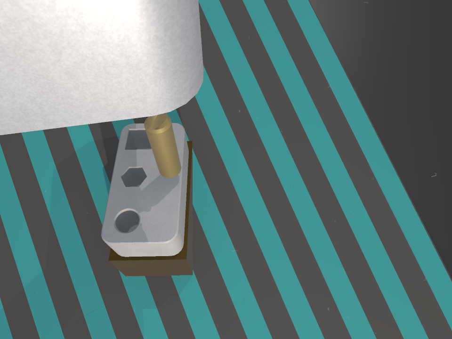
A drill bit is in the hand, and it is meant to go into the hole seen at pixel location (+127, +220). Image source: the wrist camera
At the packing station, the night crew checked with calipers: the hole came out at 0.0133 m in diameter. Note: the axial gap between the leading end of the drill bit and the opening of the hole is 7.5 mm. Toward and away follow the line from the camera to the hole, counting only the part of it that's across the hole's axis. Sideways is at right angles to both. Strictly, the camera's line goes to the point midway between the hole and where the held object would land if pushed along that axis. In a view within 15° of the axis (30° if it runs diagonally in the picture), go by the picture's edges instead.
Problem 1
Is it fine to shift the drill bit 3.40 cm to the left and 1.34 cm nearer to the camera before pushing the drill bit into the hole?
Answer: Yes. It's already straight, so go ahead.
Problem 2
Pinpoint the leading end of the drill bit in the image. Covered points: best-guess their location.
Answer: (170, 169)
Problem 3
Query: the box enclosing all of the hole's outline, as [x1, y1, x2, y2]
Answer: [115, 209, 138, 231]
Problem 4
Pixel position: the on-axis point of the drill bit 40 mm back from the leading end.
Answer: (158, 124)
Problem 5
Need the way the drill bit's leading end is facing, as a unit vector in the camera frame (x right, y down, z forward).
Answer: [0.00, 0.55, 0.84]
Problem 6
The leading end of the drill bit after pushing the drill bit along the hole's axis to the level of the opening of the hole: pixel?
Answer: (172, 176)
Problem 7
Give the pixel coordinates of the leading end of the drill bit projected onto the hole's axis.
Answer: (123, 215)
